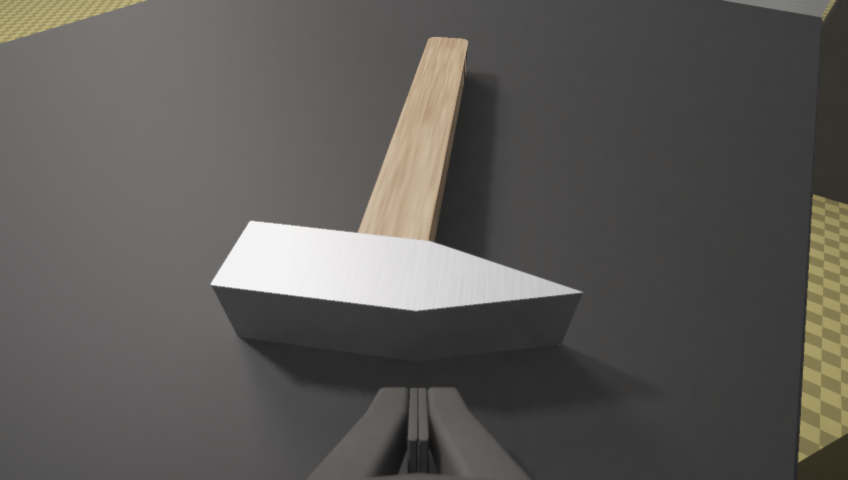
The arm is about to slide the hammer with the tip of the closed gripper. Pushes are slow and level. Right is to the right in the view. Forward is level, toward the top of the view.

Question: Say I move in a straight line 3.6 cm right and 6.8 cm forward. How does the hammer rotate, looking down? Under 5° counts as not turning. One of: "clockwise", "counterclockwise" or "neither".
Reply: counterclockwise
